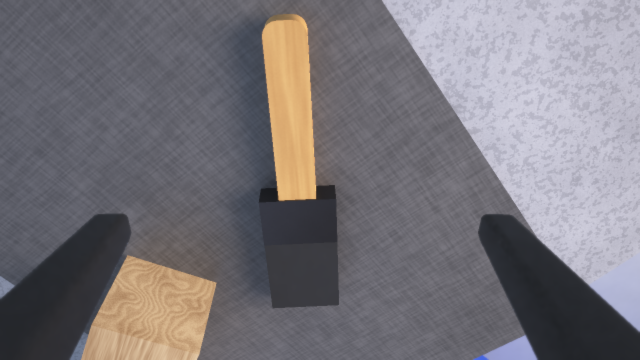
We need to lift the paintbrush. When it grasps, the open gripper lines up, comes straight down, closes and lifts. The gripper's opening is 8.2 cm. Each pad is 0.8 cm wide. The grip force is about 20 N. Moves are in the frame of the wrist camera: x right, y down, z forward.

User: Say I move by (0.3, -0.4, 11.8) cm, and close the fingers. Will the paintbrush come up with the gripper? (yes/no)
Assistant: yes

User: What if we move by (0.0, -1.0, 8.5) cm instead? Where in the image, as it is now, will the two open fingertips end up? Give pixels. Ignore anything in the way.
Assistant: (213, 182) and (410, 182)

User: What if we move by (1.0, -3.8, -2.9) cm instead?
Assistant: (118, 17) and (589, 24)
